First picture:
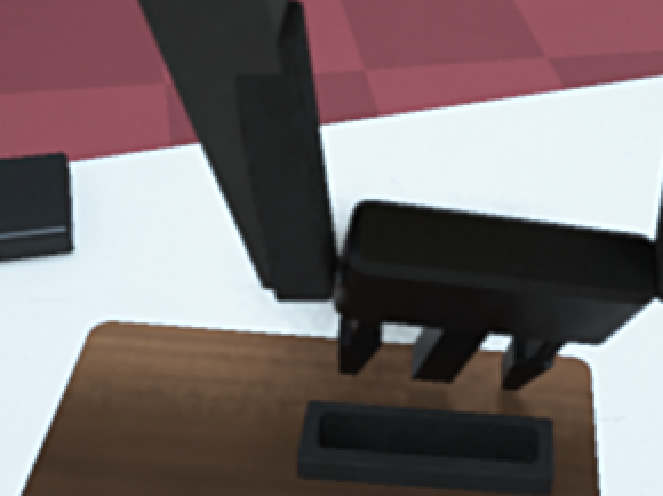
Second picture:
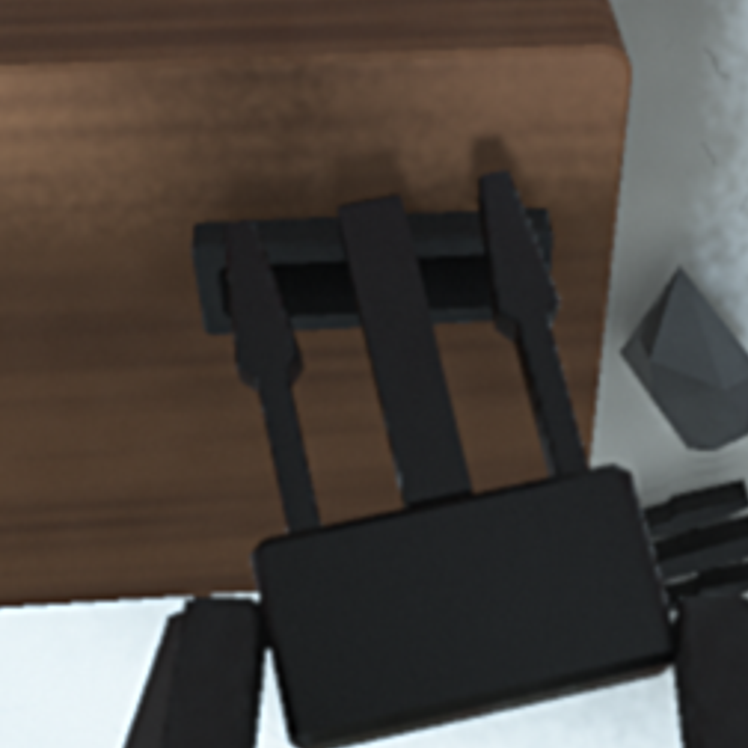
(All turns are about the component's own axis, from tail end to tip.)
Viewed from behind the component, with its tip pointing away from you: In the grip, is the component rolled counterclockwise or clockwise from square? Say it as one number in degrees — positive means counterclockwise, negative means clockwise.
-2.1
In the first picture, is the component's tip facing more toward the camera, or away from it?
Away
